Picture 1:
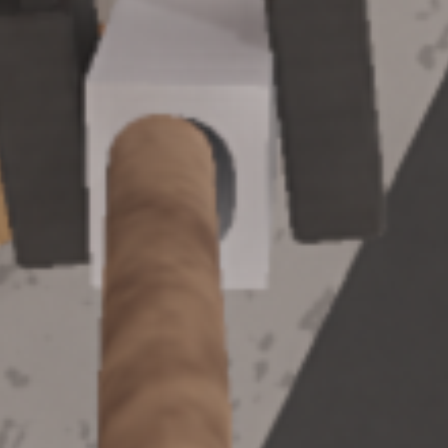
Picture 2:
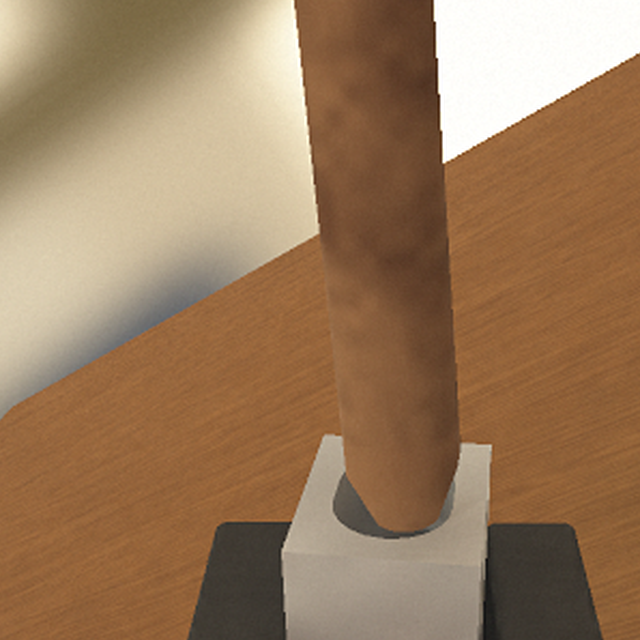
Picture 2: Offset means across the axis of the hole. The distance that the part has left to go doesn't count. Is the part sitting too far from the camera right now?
No
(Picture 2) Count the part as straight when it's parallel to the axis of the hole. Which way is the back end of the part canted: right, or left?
It's canted left.
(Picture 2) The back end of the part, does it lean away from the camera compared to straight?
Yes
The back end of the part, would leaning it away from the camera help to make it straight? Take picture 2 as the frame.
No
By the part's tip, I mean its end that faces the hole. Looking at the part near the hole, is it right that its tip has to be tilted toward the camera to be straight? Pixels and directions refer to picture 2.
No
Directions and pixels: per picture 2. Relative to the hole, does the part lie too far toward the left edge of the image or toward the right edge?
It lies too far toward the right edge.
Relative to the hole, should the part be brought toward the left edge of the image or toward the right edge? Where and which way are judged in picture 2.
It should be brought toward the left edge.
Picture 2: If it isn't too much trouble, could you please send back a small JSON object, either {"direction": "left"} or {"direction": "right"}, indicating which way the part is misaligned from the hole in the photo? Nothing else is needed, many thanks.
{"direction": "right"}
